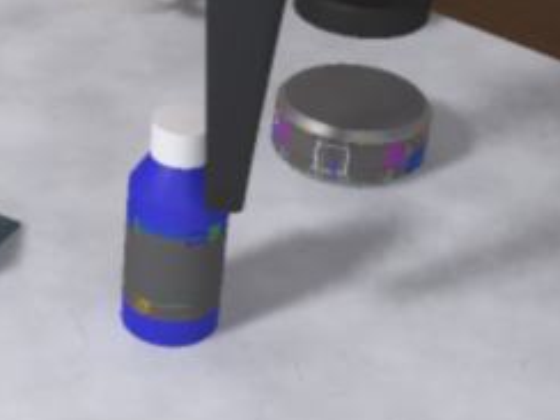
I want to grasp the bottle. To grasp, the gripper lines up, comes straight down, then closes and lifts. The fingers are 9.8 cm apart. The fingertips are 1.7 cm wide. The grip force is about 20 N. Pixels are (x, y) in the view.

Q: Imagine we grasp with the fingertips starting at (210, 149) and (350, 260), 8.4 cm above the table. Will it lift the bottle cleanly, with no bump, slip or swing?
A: No.
